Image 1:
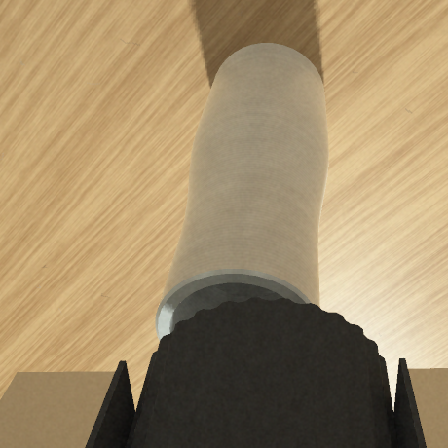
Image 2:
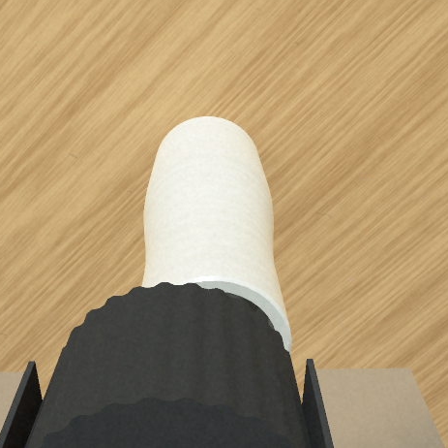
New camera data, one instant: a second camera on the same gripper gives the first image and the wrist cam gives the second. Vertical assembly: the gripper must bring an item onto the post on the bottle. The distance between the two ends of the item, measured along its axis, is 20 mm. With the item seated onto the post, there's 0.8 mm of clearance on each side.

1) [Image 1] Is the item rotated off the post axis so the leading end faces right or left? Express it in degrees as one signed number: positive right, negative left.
0
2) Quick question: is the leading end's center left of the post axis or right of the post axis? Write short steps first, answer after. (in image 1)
Leading end at (269, 383), post at (238, 333)
Gap along the axis ≈ 8.2 mm
Pushed straight on, it lands at (272, 335)
Its miss has a component of 34.0 px right
Scale that way ≈ 7.01 px/mm
Offset = 34.0 / 7.01 = 4.9 mm
Answer: Right
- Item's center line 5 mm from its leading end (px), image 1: (267, 418)
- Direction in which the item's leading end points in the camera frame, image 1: [-0.01, -0.54, 0.84]
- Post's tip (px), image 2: (211, 348)
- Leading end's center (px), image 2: (176, 385)
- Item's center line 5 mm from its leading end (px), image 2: (174, 413)
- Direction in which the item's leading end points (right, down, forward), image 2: [-0.03, -0.35, 0.94]
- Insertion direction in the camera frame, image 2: [-0.03, -0.35, 0.94]
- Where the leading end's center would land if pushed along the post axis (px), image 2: (178, 346)
